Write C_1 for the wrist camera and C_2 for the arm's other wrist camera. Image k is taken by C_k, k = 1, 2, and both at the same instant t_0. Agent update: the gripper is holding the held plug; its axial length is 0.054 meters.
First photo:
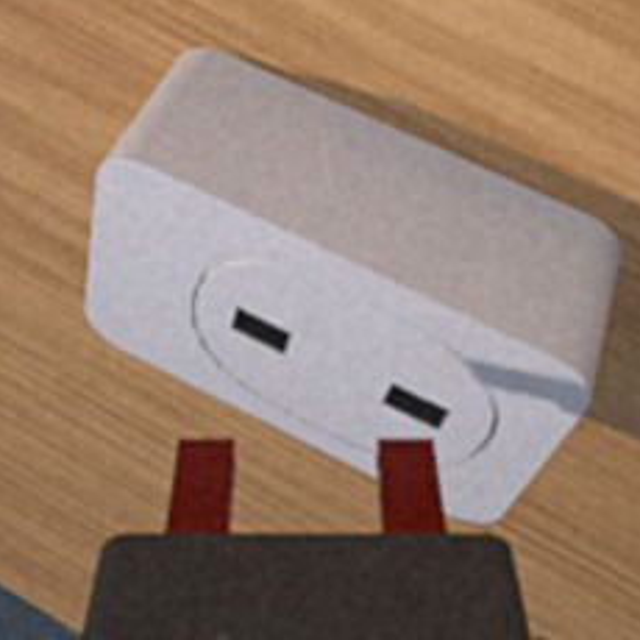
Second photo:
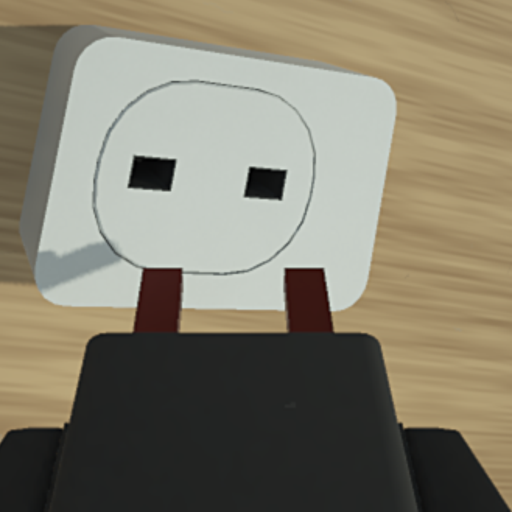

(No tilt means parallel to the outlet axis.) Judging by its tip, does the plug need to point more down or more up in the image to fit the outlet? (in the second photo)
down
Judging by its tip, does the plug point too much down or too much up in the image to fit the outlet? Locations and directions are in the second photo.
up
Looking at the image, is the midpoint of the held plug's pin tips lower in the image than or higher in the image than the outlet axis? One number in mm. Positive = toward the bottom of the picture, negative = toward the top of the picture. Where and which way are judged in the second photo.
+10.2
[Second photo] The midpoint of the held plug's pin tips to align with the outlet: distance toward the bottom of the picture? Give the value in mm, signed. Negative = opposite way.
-10.2
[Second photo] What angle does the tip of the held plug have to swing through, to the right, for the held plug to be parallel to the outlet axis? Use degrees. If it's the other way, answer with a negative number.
-21.0
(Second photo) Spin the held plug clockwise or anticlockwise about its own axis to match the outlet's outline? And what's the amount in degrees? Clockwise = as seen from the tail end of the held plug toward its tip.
Clockwise, 15.2°
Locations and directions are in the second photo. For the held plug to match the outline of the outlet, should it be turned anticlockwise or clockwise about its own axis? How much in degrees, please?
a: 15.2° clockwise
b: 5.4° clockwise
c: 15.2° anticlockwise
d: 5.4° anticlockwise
a
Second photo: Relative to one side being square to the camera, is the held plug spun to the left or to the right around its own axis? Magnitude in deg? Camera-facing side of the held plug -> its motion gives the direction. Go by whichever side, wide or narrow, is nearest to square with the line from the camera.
0.0°
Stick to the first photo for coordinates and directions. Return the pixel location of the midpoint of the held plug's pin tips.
(306, 449)
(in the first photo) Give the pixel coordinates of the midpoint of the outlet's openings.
(337, 368)
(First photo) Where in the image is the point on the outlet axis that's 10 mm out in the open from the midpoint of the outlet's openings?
(308, 436)
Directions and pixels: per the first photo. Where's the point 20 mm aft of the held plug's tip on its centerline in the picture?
(306, 608)
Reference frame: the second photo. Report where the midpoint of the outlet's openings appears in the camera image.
(210, 178)
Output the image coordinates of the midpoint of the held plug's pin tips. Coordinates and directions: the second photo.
(233, 275)
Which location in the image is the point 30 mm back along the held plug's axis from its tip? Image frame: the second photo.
(233, 460)
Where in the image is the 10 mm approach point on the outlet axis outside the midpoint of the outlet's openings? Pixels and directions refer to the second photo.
(231, 196)
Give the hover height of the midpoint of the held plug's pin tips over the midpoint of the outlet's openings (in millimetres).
16.5 mm
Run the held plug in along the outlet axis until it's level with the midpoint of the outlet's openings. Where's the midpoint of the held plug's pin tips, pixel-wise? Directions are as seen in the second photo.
(198, 237)
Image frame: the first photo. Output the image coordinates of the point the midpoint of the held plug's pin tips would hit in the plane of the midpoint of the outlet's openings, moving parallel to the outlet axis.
(356, 329)
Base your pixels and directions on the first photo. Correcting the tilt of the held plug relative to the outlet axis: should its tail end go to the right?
No
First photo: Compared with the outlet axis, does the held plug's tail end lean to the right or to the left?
Right
